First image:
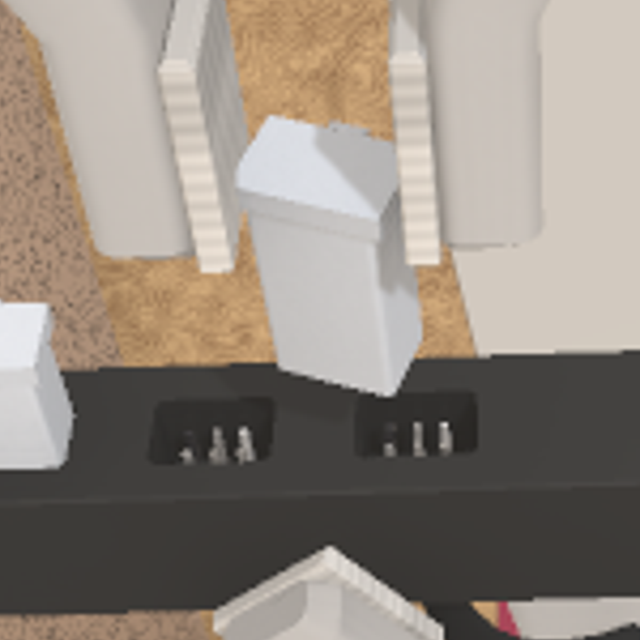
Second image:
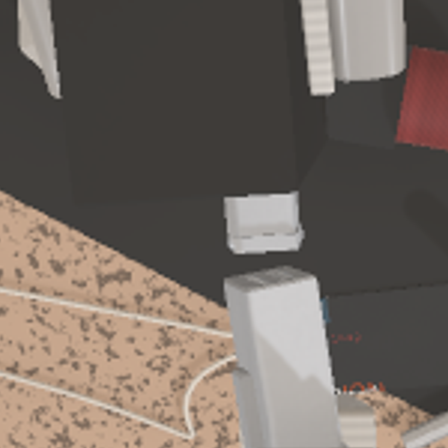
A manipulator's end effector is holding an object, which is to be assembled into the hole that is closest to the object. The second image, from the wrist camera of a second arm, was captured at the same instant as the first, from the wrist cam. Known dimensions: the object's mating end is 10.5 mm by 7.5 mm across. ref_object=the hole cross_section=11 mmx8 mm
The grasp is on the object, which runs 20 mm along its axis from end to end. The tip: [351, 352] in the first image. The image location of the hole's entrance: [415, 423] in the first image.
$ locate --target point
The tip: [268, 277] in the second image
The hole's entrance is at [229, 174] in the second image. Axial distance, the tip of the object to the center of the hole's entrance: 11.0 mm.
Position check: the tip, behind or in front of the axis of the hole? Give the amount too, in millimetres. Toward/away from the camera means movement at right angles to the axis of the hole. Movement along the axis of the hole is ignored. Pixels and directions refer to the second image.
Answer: Behind, 4.3 mm
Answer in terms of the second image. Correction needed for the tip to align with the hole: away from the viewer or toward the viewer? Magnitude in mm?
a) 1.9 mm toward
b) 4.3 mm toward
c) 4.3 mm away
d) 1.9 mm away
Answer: b
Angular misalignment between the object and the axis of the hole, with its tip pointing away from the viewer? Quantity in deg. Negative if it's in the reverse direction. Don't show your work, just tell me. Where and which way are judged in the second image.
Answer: 1
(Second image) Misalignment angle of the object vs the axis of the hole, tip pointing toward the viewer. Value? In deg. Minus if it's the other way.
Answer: -1
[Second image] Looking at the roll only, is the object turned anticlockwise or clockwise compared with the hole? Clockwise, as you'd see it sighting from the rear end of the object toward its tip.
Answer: Clockwise
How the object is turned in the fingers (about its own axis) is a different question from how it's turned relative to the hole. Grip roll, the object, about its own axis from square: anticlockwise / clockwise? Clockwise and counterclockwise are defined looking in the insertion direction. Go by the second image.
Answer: Clockwise
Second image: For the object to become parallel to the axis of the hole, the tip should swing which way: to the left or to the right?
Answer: Right
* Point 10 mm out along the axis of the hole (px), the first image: [407, 340]
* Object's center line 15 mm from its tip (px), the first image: [330, 217]
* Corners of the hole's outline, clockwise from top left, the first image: [356, 394], [476, 390], [477, 454], [352, 458]
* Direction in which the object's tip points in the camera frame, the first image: [0.02, 0.53, 0.84]
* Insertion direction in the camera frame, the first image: [0.02, 0.60, 0.80]
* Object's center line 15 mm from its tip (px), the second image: [291, 415]
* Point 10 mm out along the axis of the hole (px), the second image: [239, 276]
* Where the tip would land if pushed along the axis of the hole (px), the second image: [258, 169]
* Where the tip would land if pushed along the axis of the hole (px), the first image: [364, 444]
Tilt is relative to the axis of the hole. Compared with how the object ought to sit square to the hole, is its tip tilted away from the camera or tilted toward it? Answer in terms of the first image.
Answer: Away from the camera
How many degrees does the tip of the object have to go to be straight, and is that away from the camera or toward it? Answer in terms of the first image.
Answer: 5°, toward the camera
